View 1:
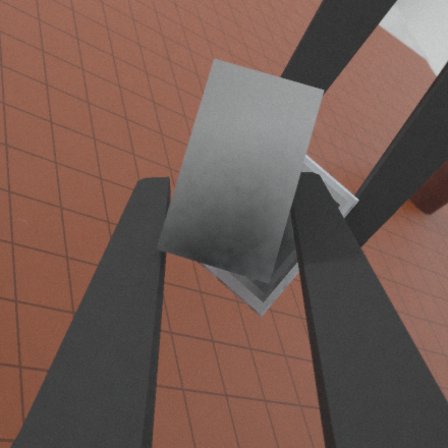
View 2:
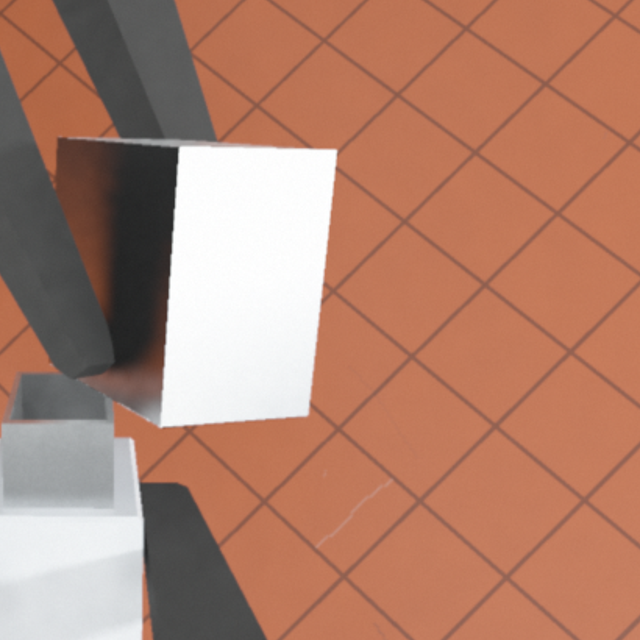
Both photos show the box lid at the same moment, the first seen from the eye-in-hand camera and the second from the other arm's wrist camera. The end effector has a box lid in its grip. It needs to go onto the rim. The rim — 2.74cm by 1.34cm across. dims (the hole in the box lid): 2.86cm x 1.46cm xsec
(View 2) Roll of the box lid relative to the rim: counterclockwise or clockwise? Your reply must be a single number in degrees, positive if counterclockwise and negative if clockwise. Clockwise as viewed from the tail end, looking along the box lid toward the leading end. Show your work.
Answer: Across its leading end, its midline runs from (98, 393) to (233, 385)
Matched to the rim, that would run from (91, 385) to (243, 392)
So it's rolled about 24° counterclockwise
Final answer: 24
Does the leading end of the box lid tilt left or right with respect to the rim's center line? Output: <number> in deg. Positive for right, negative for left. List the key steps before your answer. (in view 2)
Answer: Leading end at (167, 389)
30 mm back along its center line: (184, 146)
If it were straight, that would be at (172, 145)
The difference has a component of 12.4 px right
At about 8.41 px/mm, that's 12.4 / 8.41 = 1.5 mm
Its tail end leans asin(1.5 / 30) = 3° that way, so its leading end points left
Final answer: -3
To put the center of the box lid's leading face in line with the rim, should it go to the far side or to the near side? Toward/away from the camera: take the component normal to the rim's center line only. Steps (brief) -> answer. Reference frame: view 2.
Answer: Leading end at (167, 389), rim at (60, 395)
Gap along the axis ≈ 1.3 mm
Pushed straight on, it lands at (167, 398)
Its miss has a component of 3.5 px to the near side
Scale that way ≈ 1.92 px/mm
Offset = 3.5 / 1.92 = 1.8 mm
Final answer: Far side
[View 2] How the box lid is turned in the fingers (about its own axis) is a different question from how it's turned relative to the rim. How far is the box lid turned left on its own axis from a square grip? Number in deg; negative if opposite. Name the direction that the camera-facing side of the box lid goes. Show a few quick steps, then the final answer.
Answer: Across its leading end, its midline runs from (98, 393) to (233, 385)
Square in the fingers, that would run from (112, 399) to (217, 379)
So it's rolled about 18° left
Final answer: 18
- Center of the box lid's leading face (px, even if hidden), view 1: (238, 179)
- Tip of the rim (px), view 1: (281, 230)
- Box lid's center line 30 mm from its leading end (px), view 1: (241, 168)
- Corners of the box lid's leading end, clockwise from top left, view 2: (48, 364), (172, 358), (307, 417), (160, 429)
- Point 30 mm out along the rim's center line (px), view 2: (59, 157)
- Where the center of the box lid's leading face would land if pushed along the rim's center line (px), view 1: (238, 180)
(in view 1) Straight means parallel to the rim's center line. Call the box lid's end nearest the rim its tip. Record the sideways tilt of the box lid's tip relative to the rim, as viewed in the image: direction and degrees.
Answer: Right, 2°
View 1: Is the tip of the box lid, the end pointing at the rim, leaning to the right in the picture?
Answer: Yes
